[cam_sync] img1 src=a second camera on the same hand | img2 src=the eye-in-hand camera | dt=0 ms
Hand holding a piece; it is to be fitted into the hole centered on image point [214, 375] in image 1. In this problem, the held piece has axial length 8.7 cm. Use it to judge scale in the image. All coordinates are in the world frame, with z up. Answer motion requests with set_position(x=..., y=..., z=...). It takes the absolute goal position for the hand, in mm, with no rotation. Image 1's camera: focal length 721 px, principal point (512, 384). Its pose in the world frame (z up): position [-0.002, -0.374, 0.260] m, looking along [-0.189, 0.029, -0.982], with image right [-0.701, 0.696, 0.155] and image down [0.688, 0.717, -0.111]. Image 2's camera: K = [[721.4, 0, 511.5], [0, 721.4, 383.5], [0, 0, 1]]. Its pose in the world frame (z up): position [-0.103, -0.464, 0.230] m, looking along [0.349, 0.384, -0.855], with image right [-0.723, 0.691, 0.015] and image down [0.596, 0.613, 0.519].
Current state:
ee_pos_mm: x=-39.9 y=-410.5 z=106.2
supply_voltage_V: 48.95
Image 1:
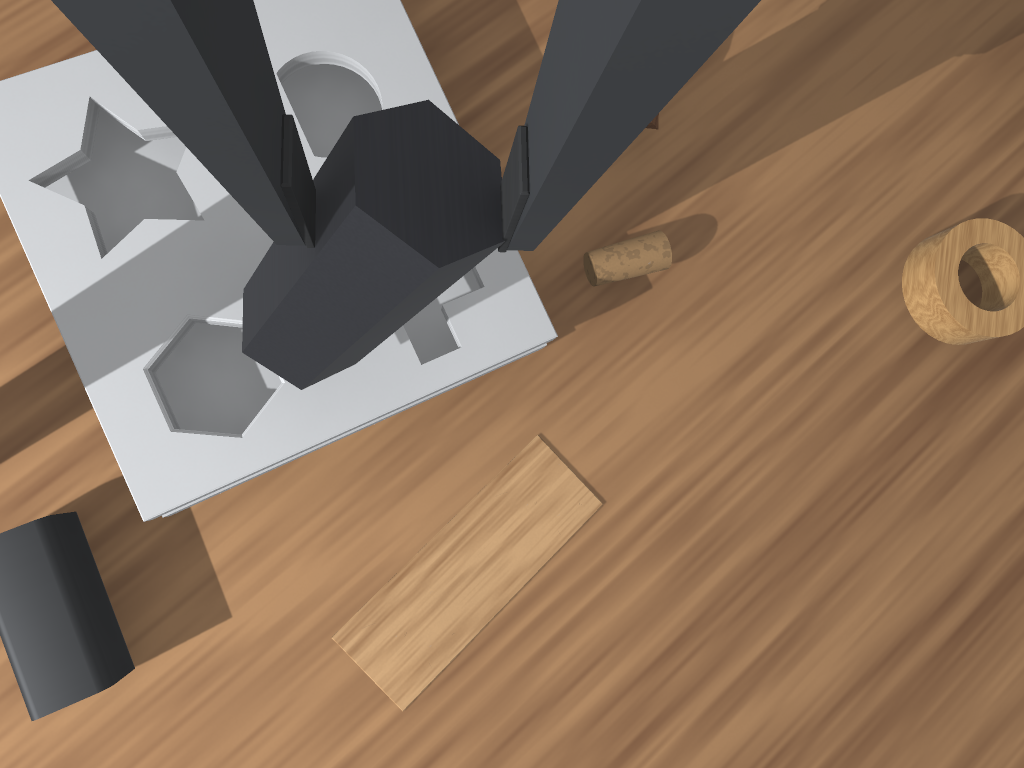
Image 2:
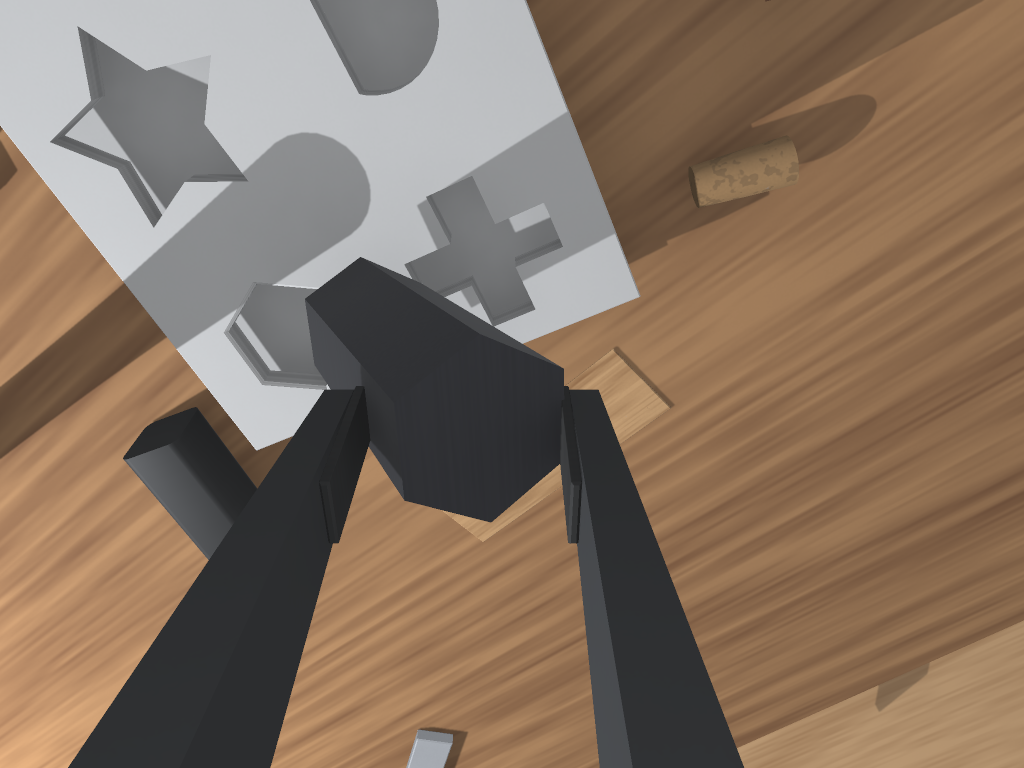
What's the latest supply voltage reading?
48.95 V
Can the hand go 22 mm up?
set_position(x=-39.9, y=-410.5, z=128.2)
